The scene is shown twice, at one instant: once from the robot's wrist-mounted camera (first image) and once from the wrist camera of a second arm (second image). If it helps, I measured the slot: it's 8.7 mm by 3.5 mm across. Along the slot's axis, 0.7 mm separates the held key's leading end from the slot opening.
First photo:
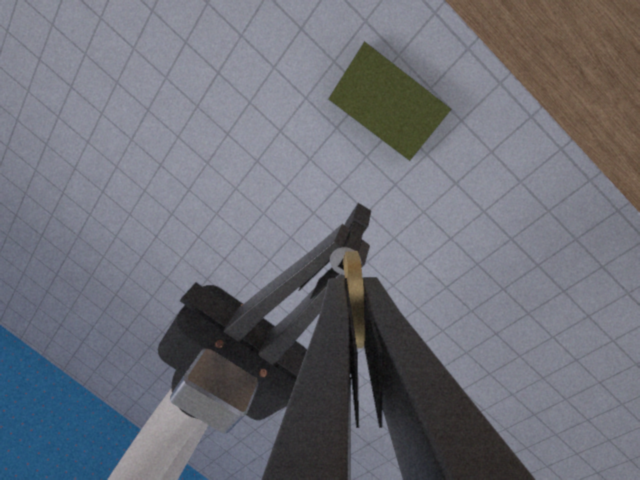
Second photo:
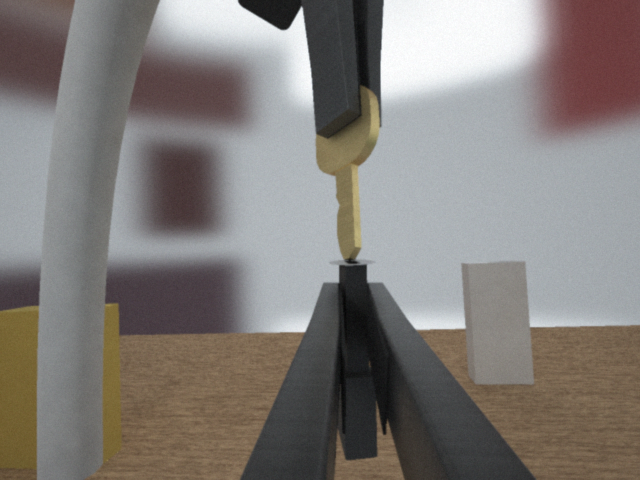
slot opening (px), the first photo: (345,261)
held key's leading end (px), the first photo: (346,258)
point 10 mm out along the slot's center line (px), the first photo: (342,273)
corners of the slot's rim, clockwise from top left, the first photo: (347,252), (354,256), (343,270), (337,266)
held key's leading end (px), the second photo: (349,259)
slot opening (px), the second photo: (352,262)
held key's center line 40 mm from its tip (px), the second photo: (345,140)
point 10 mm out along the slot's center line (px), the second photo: (351,228)
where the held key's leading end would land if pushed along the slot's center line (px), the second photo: (349,261)
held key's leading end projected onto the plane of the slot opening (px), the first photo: (346,258)
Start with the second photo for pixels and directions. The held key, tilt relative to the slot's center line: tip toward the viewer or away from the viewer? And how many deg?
toward, 16.8°
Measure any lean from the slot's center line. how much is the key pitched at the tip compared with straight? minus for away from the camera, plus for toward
+16.8°
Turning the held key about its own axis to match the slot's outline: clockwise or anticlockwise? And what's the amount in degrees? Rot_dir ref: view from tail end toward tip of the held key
clockwise, 32.6°
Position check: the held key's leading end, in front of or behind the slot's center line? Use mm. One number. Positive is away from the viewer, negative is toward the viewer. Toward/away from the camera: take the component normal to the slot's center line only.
+2
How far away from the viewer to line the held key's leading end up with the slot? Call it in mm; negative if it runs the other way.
-2
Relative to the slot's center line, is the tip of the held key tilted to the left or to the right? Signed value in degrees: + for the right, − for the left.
+0.9
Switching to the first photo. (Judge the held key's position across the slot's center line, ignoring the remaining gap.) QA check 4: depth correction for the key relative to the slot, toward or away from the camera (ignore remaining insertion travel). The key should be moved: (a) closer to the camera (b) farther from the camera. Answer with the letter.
b
